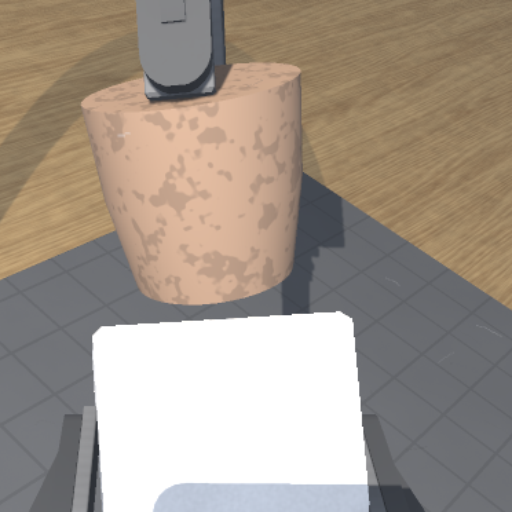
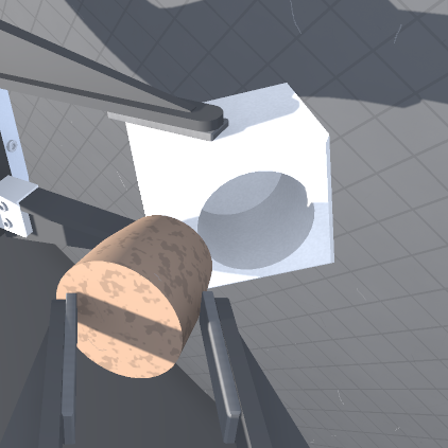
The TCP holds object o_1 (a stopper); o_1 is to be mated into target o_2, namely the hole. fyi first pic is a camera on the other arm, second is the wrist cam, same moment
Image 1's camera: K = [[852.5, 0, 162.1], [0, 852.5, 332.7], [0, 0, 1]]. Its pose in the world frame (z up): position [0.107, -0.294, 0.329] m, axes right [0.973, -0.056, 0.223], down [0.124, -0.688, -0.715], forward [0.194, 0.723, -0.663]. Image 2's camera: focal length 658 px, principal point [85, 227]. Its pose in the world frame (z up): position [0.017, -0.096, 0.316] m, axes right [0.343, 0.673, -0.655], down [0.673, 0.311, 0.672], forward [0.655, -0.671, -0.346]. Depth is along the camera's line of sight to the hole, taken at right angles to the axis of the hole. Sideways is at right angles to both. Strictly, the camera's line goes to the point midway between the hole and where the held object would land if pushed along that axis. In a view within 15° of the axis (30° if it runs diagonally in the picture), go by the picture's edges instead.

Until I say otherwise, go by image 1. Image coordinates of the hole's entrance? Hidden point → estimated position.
[201, 335]
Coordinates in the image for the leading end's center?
[214, 272]
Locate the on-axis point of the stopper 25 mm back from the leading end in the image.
[192, 111]
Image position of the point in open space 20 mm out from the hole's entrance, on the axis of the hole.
[193, 228]
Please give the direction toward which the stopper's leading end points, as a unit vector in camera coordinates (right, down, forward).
[0.15, 0.89, 0.42]
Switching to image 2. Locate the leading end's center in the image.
[166, 257]
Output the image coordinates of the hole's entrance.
[255, 222]
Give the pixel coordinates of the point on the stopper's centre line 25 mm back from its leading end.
[123, 312]
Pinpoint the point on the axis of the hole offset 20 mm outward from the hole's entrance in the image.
[277, 267]
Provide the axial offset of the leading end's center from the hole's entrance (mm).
7.6 mm
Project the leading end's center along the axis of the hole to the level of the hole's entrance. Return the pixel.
[162, 240]
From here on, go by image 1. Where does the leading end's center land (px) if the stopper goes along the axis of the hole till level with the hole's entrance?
[218, 320]
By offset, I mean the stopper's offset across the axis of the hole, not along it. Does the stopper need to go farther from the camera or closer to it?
Farther from the camera, by 24.5 mm.
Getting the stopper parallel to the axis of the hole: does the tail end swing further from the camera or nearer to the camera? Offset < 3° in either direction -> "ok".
Further
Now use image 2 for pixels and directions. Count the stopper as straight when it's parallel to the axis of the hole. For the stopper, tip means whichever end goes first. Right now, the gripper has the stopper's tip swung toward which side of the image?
Right
